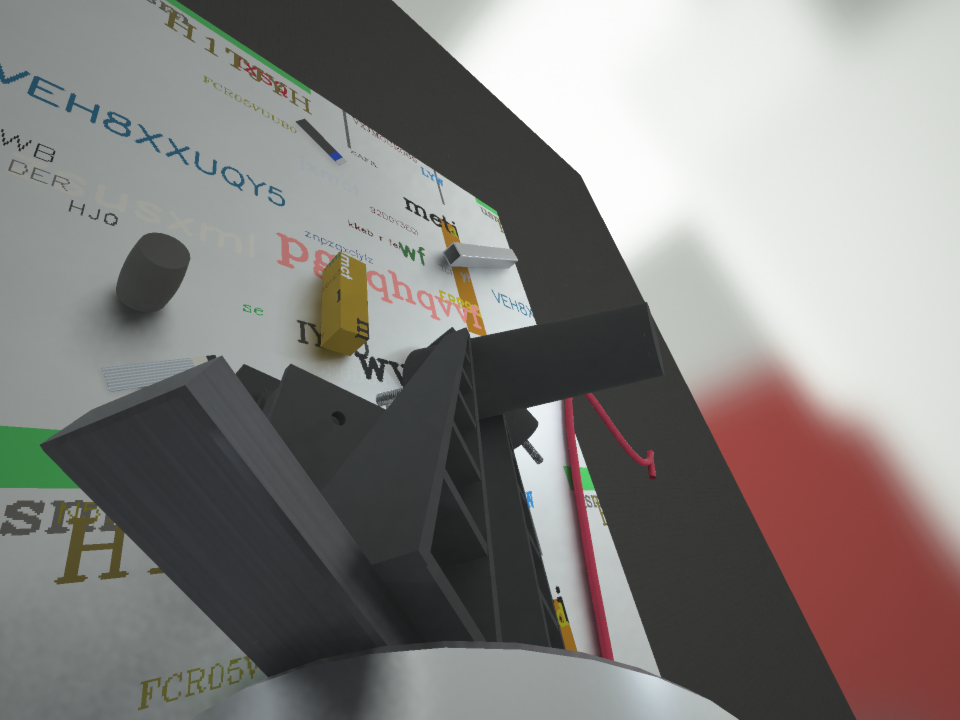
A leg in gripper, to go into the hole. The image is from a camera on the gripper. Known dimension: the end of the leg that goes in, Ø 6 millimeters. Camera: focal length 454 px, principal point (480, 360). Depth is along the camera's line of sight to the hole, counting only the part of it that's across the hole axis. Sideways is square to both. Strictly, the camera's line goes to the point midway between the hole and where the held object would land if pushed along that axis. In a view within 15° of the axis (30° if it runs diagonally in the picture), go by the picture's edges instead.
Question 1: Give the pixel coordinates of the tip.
(379, 399)

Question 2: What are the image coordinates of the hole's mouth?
(338, 418)

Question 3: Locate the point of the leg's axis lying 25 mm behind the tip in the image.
(430, 388)

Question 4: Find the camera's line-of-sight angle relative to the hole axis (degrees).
40

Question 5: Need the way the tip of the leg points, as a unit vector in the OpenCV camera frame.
[-0.89, 0.21, 0.41]

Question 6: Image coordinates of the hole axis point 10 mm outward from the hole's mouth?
(352, 407)

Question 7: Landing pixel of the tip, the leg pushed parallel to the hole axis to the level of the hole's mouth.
(361, 413)

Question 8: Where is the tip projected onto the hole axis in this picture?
(356, 404)

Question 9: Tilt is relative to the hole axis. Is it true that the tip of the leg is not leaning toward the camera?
No

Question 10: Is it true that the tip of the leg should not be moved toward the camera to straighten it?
Yes

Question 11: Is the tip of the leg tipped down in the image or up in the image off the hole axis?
Up

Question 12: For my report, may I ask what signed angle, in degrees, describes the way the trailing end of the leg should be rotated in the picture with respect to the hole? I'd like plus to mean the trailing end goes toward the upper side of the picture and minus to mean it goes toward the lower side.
+20°

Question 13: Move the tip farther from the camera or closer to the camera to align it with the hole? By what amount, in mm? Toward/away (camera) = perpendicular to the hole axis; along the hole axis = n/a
11 mm closer

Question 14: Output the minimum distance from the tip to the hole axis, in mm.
12
